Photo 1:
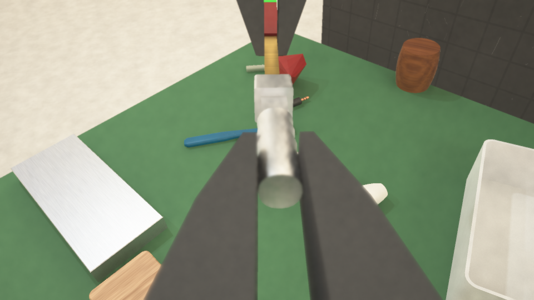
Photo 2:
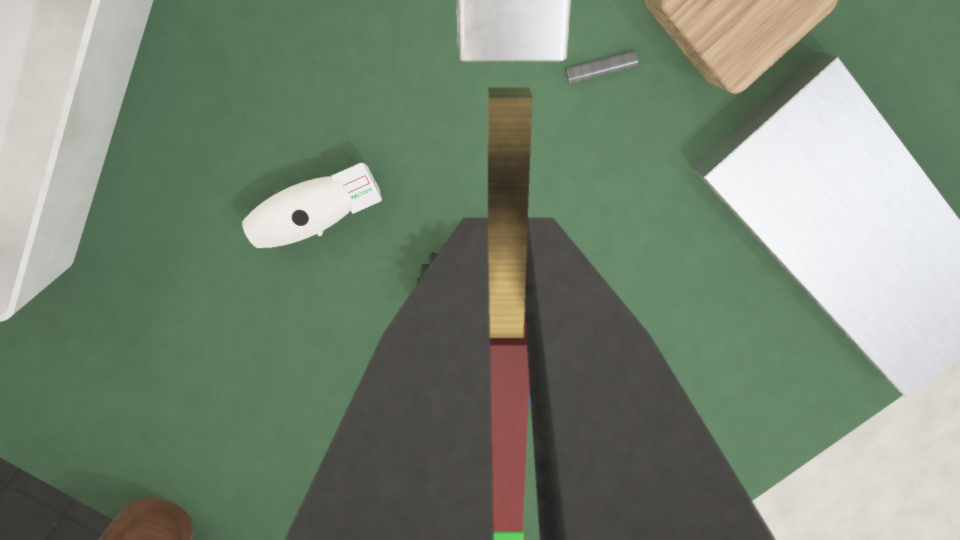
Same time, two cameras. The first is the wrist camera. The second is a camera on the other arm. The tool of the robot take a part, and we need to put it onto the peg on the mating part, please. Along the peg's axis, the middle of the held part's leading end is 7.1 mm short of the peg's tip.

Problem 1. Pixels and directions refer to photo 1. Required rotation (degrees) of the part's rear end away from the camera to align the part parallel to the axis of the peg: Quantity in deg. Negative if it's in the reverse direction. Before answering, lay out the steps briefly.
If it were straight, the part would be seen about 31° from end-on
It's seen about 24° from end-on
Its rear end leans 31 - 24 = 7° towards the camera, so its leading end points away from the camera
Answer: +7
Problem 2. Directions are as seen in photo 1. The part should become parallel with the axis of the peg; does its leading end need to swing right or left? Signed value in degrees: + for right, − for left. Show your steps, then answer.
Leading end at [272, 91]
50 mm back along its center line: [277, 154]
If it were straight, that would be at [276, 170]
The difference has a component of 2.1 px right
At about 3.12 px/mm, that's 2.1 / 3.12 = 0.7 mm
Its rear end leans asin(0.7 / 50) = 1° that way, so its leading end points left
Answer: +1
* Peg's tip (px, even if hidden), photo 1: [272, 82]
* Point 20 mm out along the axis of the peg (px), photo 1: [273, 107]
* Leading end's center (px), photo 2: [510, 44]
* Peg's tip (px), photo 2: [509, 92]
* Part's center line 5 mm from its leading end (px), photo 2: [511, 9]
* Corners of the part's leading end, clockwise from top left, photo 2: [460, 29], [557, 28], [567, 61], [457, 62]
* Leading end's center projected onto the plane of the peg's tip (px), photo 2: [509, 92]
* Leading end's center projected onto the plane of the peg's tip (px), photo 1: [272, 82]
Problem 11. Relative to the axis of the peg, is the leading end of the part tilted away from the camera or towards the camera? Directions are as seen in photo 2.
Away
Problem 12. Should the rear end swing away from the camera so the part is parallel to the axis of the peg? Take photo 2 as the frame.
Yes
